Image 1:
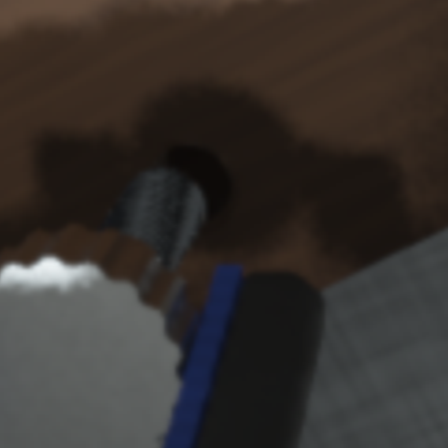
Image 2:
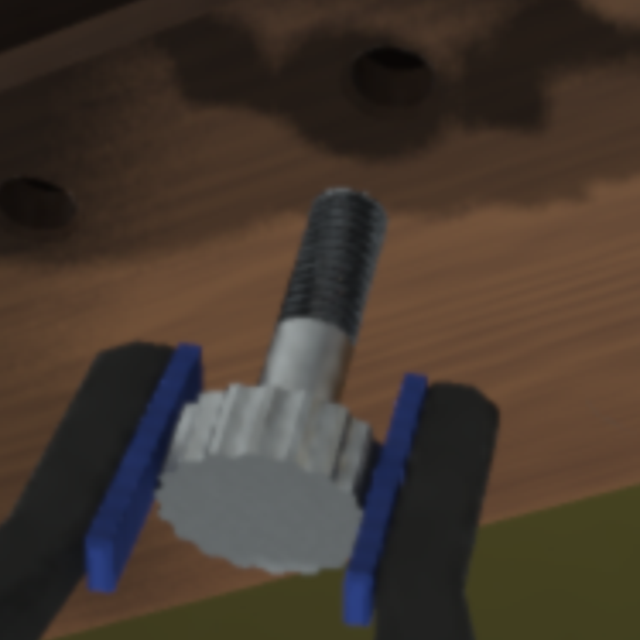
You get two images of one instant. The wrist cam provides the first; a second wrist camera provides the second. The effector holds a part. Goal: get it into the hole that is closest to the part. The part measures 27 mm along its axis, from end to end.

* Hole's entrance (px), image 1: [187, 188]
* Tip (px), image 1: [165, 204]
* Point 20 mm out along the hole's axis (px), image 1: [101, 302]
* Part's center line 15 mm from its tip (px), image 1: [112, 291]
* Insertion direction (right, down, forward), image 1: [0.13, -0.29, 0.95]
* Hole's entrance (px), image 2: [391, 84]
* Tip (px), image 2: [350, 212]
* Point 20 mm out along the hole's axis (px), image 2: [357, 276]
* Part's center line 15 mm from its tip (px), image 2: [304, 372]
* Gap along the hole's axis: 1.1 cm
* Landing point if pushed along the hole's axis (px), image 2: [369, 113]
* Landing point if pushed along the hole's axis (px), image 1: [208, 148]
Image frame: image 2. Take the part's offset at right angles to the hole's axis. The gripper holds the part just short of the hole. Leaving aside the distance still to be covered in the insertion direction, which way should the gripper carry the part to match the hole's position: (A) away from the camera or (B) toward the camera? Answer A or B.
B
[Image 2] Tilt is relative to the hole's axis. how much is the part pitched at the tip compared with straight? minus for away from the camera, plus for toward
+2°
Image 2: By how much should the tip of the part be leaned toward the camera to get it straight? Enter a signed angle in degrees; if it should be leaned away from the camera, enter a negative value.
-2°
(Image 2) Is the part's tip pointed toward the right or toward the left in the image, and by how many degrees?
Toward the right, 4°
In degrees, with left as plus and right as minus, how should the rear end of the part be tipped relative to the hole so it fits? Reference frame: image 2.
-4°
